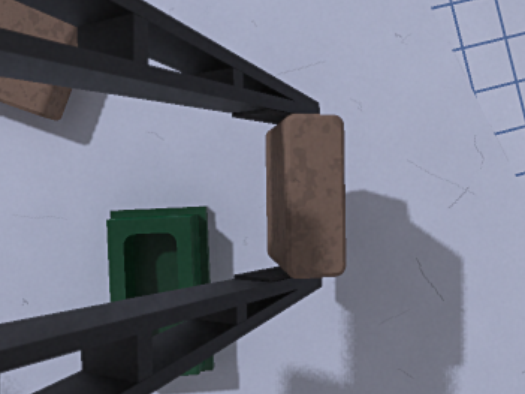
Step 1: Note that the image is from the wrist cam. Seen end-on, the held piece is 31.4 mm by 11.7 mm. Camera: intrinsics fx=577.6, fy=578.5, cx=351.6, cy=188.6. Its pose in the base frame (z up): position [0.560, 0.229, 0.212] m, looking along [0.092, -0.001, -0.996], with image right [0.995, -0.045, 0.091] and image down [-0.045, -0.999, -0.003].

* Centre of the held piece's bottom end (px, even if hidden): [290, 193]
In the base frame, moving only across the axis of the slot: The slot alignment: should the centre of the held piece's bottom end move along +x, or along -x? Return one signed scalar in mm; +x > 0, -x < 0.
-36.1
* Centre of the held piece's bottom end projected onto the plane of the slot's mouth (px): [290, 193]
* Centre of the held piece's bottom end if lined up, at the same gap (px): [142, 305]
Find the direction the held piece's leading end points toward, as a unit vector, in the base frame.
[-0.18, 0.02, -0.98]
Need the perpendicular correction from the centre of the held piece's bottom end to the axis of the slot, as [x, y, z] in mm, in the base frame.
[-36.1, -24.9, 0.0]
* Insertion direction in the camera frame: [-0.09, 0.00, 1.00]
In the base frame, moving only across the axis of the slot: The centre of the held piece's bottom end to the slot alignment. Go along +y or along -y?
-y
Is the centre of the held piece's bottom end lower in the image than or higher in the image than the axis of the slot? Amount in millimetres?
26.5 mm higher
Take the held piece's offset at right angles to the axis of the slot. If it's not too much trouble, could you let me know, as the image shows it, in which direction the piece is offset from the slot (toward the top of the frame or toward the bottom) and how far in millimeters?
Toward the top of the frame, 26.5 mm
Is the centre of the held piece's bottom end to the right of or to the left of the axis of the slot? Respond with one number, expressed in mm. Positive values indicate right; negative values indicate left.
34.9
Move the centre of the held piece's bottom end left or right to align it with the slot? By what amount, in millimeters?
34.9 mm left
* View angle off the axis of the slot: 17°
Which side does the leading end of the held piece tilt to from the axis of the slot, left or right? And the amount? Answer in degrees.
10° left
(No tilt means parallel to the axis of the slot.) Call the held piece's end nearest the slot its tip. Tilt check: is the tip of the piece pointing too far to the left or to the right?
left
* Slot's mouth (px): [152, 298]
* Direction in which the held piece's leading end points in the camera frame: [-0.26, 0.00, 0.96]
